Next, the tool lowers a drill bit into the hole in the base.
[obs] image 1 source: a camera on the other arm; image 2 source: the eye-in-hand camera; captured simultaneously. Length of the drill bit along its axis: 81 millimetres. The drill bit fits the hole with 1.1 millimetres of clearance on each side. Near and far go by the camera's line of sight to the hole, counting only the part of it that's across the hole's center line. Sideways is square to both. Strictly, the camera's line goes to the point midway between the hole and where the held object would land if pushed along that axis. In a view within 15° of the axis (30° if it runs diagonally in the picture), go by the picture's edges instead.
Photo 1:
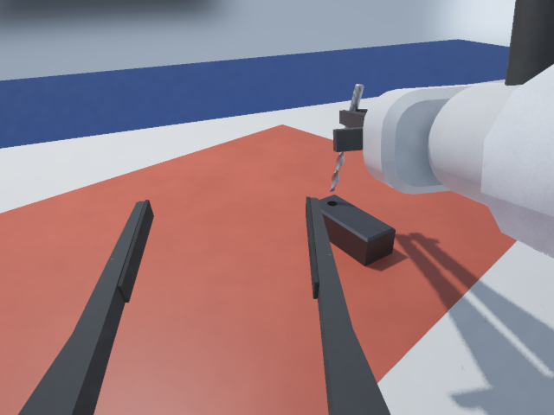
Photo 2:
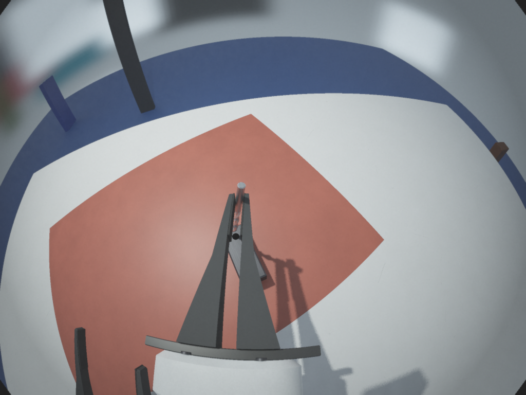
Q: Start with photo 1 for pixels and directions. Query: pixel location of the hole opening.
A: (332, 203)

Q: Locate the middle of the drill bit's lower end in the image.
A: (332, 190)

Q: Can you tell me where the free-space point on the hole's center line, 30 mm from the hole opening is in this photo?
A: (334, 168)

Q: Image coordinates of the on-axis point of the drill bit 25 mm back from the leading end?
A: (340, 160)

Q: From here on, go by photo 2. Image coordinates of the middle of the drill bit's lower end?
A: (234, 230)

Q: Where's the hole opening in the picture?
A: (235, 236)

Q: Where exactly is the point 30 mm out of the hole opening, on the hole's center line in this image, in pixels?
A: (231, 224)

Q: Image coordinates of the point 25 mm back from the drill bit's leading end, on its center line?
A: (236, 220)

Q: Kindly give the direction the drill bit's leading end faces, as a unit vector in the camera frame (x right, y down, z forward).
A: [-0.18, 0.54, 0.82]

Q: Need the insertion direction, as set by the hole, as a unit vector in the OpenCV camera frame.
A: [0.01, 0.55, 0.83]

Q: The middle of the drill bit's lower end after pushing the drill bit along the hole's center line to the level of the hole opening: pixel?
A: (235, 234)

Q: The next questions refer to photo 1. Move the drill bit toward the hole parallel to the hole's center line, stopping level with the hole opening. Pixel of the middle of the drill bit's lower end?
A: (331, 201)

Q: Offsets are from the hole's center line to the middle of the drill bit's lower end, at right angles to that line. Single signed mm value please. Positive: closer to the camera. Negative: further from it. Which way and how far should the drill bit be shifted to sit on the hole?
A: 2.5

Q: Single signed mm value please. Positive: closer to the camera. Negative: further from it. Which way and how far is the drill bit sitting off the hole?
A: -2.5

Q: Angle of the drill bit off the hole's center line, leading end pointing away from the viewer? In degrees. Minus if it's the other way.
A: -3

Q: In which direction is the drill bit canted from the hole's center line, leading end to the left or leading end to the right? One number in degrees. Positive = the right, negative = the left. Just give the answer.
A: -11

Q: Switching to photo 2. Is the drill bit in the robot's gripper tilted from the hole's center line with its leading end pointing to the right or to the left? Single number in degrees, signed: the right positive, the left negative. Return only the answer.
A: -10

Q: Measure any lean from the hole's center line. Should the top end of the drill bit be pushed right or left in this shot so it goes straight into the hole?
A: Left.

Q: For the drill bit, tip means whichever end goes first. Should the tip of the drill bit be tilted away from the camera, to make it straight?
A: No

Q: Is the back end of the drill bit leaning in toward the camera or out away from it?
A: toward

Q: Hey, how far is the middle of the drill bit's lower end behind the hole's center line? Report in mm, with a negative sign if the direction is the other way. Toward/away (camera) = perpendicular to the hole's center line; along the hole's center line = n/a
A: 2.4

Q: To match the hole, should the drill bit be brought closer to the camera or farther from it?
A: Closer
